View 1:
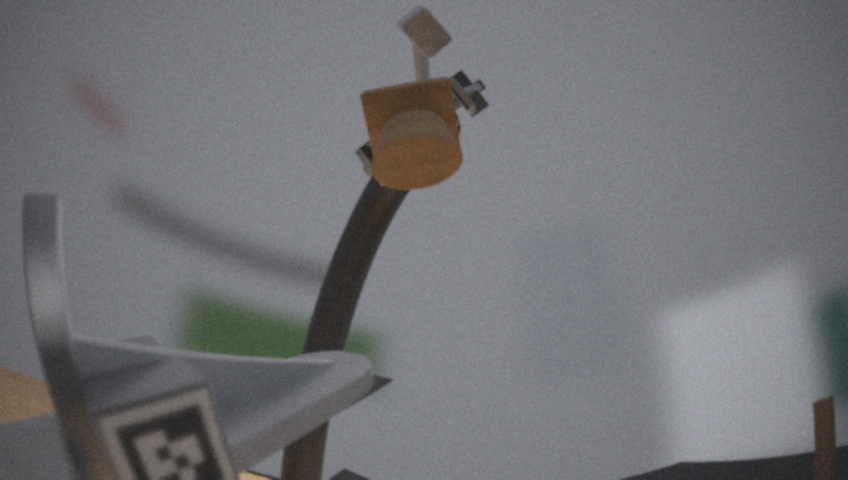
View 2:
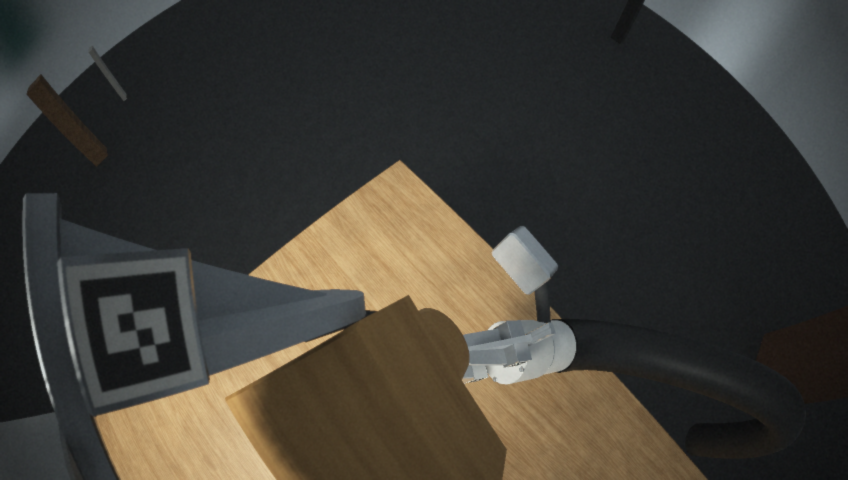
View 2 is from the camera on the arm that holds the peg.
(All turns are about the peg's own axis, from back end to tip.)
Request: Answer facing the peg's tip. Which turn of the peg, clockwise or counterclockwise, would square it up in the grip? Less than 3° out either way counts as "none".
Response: counterclockwise
